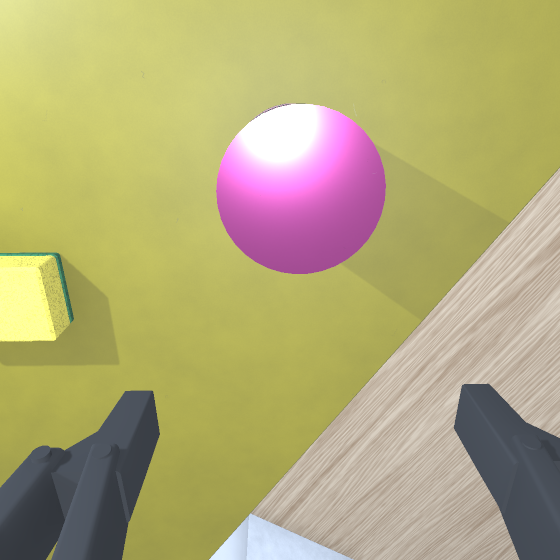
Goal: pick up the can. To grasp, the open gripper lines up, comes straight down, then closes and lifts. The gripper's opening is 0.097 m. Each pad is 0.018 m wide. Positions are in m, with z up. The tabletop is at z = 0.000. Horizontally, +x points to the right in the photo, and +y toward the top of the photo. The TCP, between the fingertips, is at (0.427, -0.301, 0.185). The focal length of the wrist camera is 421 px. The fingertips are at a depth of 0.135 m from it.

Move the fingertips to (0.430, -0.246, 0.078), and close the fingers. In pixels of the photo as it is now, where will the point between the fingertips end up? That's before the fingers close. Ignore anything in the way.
(299, 180)

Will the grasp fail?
No.
